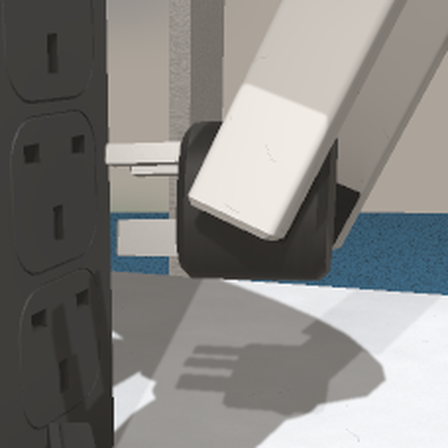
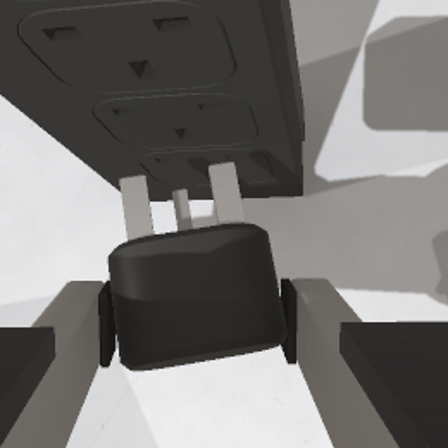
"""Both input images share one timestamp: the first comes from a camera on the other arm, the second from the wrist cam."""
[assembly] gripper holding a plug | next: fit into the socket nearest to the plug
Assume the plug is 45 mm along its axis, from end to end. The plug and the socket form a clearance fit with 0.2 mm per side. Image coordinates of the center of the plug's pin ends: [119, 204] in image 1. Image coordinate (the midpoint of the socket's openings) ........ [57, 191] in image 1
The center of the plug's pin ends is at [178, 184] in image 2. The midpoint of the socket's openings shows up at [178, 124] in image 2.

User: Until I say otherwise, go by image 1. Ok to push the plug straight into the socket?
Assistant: No. Swing the plug's back end 2° toward the bottom of the picture and 11° toward the viewer, pivoting on its tip. Twist it 12° anticlockwise, as seen from its back end. Shift the plug 3 mm toward the top of the picture. Then slide it straight in.

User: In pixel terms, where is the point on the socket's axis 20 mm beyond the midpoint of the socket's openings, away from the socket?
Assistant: [136, 193]

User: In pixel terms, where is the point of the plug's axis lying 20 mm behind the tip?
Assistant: [209, 203]

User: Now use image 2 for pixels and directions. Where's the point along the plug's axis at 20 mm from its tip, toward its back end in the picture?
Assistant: [190, 258]

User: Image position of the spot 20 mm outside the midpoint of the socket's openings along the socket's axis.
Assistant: [176, 197]

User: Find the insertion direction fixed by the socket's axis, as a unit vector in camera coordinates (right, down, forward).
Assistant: [0.01, -0.97, 0.23]

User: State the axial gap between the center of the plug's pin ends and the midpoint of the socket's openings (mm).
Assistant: 16

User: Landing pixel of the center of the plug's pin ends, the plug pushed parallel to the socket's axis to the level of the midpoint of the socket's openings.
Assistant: [180, 127]

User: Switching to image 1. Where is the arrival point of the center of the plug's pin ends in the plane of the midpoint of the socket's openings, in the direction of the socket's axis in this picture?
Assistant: [57, 202]
